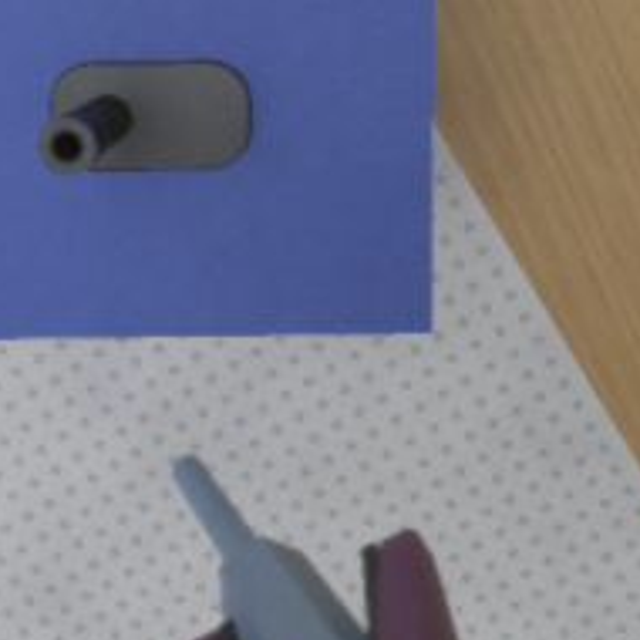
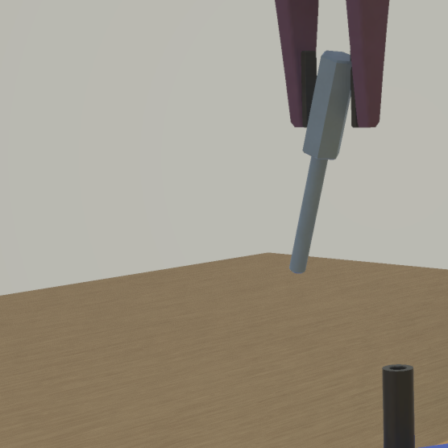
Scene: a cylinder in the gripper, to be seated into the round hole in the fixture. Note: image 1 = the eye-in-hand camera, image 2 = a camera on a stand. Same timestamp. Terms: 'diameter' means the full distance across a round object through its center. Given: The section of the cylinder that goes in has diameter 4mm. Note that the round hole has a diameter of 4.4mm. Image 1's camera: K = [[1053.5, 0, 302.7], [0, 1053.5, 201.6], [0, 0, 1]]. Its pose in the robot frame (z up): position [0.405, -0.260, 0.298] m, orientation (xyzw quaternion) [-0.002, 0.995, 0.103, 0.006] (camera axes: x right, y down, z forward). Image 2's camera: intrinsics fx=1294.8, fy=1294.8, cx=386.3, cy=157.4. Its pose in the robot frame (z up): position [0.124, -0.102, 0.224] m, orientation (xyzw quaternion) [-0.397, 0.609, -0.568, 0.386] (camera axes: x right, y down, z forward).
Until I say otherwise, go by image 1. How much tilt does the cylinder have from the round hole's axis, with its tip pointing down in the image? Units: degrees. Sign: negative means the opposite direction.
5
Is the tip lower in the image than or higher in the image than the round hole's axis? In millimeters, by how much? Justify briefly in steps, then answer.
Tip at (187, 469), round hole at (66, 146)
Gap along the axis ≈ 31.4 mm
Pushed straight in, it lands at (212, 375)
Its miss has a component of 228.1 px down in the image
Scale that way ≈ 6.55 px/mm
Offset = 228.1 / 6.55 = 34.8 mm
=> Lower, 34.8 mm
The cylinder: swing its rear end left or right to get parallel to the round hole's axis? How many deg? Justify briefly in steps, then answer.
Tip at (187, 469)
30 mm back along its center line: (258, 576)
If it were straight, that would be at (148, 614)
The difference has a component of 107.9 px right
At about 10.56 px/mm, that's 107.9 / 10.56 = 10.2 mm
Its rear end leans asin(10.2 / 30) = 20° that way, so its tip points left
=> Left, 20°
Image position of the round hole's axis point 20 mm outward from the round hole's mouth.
(29, 171)
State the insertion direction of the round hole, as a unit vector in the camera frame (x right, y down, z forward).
[0.01, -0.21, 0.98]
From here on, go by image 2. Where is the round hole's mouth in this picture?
(397, 367)
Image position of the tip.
(296, 270)
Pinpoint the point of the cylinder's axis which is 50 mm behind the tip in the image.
(336, 76)
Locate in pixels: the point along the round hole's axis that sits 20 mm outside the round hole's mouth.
(396, 293)
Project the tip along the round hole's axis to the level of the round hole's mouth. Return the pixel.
(300, 398)
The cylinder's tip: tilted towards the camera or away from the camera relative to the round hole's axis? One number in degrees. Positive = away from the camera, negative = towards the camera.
17
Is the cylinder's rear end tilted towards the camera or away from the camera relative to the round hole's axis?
Towards
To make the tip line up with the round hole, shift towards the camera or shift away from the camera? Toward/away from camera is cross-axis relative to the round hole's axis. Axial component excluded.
Away
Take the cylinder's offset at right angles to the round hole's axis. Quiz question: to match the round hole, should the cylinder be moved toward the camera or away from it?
Away from it
